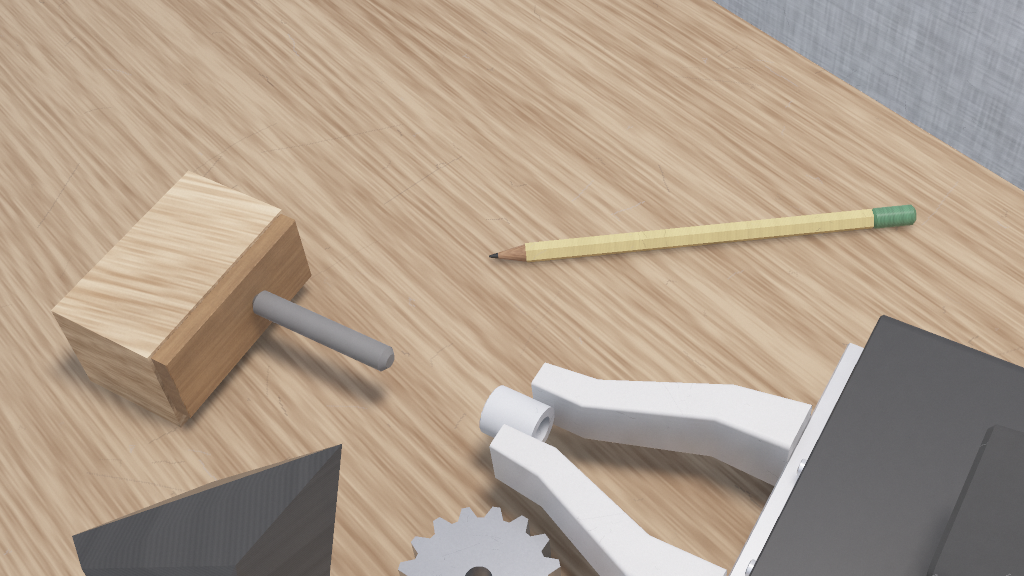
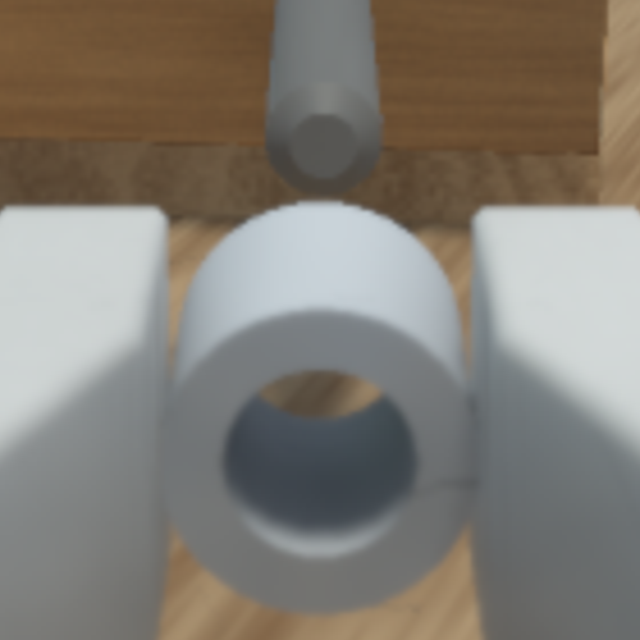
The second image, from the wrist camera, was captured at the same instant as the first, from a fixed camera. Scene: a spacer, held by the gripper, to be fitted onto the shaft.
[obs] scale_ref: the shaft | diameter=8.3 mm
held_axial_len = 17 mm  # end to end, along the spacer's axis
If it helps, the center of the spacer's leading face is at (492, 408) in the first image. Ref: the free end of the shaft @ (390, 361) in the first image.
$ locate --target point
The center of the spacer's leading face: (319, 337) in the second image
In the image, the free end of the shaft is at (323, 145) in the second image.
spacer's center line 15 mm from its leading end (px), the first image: (535, 428)
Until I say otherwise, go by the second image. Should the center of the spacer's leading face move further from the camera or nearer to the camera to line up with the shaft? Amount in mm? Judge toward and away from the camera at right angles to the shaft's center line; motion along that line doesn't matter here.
nearer, 0.2 mm
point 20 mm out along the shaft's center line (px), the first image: (444, 385)
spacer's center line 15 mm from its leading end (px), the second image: (319, 445)
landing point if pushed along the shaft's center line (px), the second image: (319, 148)
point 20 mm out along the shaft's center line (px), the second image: (324, 235)
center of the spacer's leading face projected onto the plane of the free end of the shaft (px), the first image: (390, 362)
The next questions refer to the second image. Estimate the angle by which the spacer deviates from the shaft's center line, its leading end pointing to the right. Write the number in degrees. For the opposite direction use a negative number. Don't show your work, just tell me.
0
